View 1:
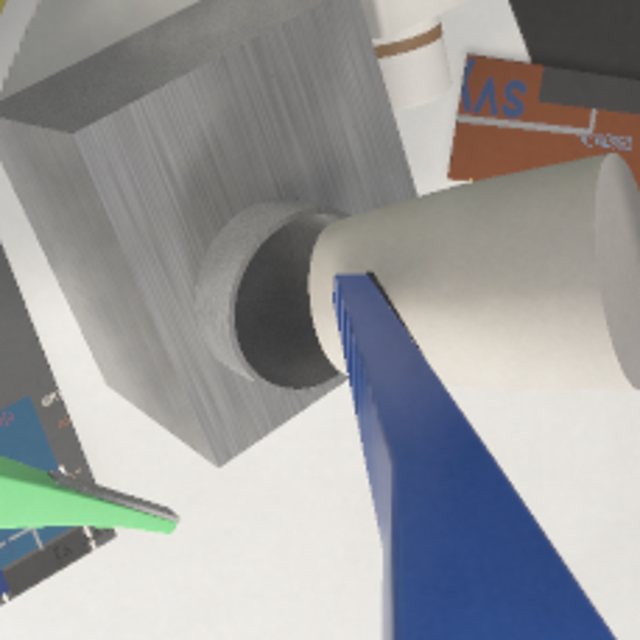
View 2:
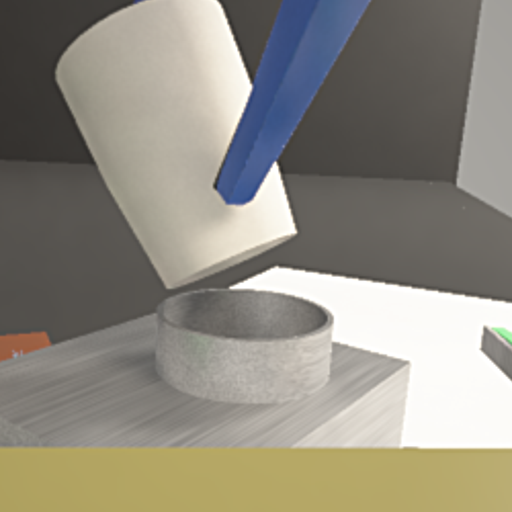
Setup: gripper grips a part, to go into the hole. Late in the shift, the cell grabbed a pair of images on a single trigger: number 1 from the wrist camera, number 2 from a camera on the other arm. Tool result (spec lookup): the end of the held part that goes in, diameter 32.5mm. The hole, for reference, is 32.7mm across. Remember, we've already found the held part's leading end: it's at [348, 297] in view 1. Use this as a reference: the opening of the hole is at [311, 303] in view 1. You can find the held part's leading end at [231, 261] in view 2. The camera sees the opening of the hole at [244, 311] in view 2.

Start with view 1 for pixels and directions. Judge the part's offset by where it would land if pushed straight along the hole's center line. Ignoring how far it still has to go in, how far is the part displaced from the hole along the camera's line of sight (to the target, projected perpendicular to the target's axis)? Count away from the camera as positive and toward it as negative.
-1.3 mm

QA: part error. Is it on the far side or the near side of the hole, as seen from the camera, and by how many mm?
Near side, 1.3 mm

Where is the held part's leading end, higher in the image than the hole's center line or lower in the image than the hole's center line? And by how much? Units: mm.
3.2 mm higher

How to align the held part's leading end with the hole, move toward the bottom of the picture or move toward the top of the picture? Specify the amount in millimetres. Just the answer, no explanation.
3.2 mm down

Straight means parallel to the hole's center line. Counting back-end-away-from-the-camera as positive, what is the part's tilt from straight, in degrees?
19 degrees

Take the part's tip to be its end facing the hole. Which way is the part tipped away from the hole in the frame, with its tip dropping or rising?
dropping

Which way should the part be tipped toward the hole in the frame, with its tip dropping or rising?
rising
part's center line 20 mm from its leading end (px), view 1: [462, 286]
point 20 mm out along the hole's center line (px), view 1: [383, 331]
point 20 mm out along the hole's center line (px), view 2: [249, 211]
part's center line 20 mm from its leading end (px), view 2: [190, 166]
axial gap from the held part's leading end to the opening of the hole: 10.4 mm
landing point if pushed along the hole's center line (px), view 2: [229, 313]
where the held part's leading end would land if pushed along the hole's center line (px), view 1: [312, 284]

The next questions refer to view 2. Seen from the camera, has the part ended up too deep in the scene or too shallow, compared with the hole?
Too shallow

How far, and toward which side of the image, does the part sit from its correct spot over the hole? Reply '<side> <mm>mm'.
left 3.0mm

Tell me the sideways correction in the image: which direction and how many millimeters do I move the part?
Right, 3.0 mm
